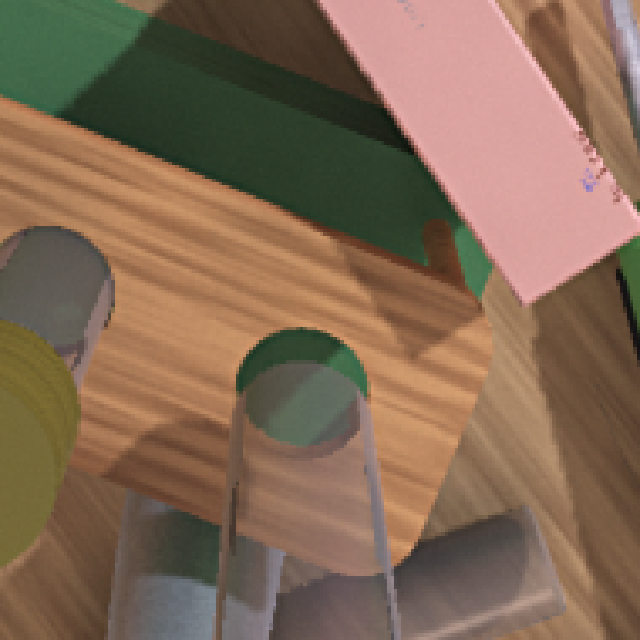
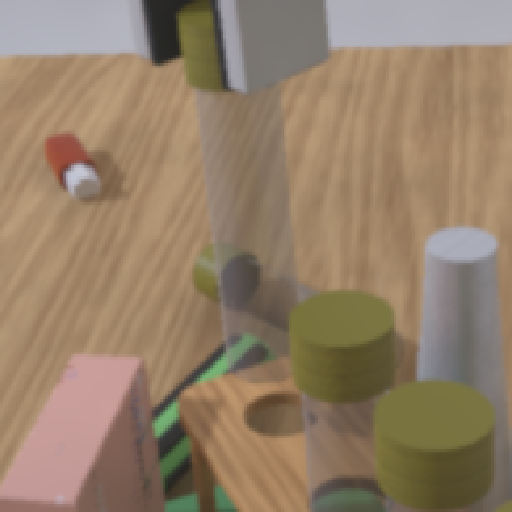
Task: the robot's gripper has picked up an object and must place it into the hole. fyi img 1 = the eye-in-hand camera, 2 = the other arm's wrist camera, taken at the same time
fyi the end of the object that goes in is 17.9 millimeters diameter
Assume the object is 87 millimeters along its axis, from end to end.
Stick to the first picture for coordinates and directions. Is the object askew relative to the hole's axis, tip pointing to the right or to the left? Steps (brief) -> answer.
Tip at (301, 427)
30 mm back along its center line: (305, 571)
If it were straight, that would be at (296, 570)
The difference has a component of 8.5 px to the right
At about 9.73 px/mm, that's 8.5 / 9.73 = 0.9 mm
Its rear end leans asin(0.9 / 30) = 2° that way, so its tip points to the left
=> Left

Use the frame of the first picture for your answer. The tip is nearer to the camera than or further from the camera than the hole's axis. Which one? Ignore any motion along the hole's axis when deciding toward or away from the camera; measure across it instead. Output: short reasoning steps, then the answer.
The first picture: tip at (301, 427), hole at (301, 393)
The second picture: tip at (266, 365), hole at (281, 414)
Let g be the gap along the axis, d the offset away from the first picture's camera, and s the offset to the right in the first picture
s ≈ 0.1 mm
In the first picture it looks 3.9 mm out along the axis: 0.43 g + 0.9 d = 3.9
In the second picture it looks 11.7 mm out along the axis: 0.81 g + 0.39 d + 0.44 s = 11.7
Solving: g = 16.0 mm, d = -3.3 mm
=> Nearer
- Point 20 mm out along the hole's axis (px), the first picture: (298, 469)
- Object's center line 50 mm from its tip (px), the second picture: (246, 172)
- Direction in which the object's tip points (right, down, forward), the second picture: [0.12, 0.87, 0.48]
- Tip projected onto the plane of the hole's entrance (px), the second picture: (270, 419)
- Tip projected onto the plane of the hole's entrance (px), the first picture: (303, 370)
